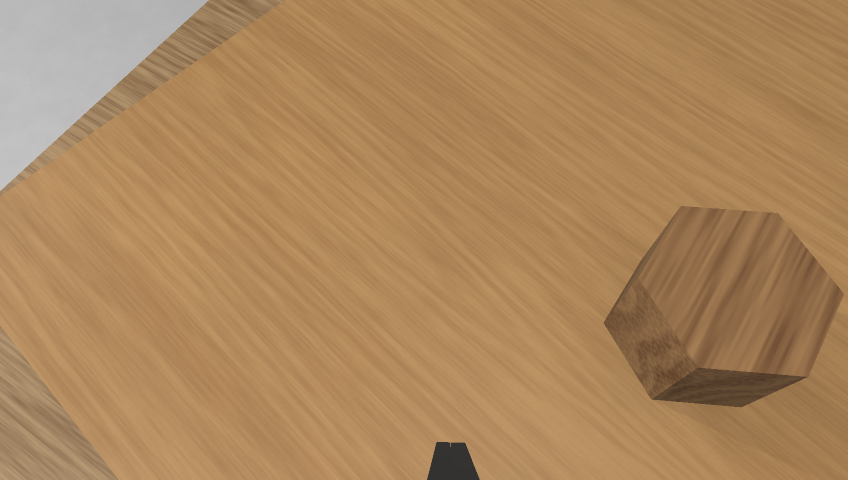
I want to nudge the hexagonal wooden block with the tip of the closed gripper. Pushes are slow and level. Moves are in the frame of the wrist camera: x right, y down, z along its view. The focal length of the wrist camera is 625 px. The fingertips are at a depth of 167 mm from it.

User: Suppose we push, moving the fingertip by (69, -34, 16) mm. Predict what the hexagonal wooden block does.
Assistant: It slides along with almost no turn.

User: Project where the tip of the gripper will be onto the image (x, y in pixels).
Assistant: (682, 325)

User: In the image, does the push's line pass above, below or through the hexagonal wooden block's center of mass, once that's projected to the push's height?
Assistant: Through it
